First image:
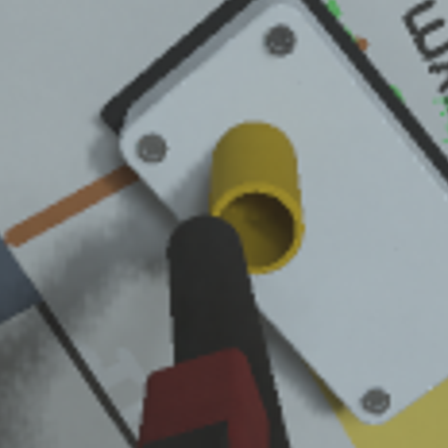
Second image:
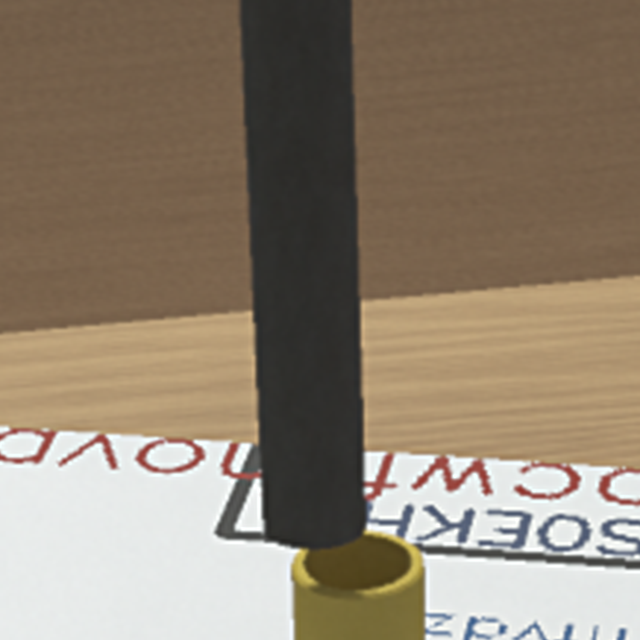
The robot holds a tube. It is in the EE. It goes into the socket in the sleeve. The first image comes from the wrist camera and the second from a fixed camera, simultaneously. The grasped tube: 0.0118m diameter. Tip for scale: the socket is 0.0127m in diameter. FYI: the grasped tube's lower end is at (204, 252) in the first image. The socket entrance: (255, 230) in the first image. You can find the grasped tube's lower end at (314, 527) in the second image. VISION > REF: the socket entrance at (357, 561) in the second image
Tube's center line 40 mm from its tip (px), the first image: (218, 341)
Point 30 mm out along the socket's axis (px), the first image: (257, 301)
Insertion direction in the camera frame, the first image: [0.00, -0.45, 0.89]
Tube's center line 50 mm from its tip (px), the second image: (298, 101)
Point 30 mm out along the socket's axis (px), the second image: (351, 330)
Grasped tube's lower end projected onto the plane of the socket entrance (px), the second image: (316, 591)
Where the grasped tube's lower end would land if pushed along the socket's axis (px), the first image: (206, 233)
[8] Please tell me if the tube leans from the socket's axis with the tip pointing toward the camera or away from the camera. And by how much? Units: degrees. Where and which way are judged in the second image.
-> Toward, 5°
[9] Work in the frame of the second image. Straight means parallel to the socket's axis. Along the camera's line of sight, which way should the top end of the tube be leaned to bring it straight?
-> Toward the camera
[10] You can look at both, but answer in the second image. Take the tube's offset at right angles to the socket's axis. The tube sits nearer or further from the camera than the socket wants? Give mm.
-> Nearer, 6 mm.
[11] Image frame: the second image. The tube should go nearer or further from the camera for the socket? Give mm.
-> Further, 6 mm.
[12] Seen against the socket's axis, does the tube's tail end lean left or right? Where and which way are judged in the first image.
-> Right
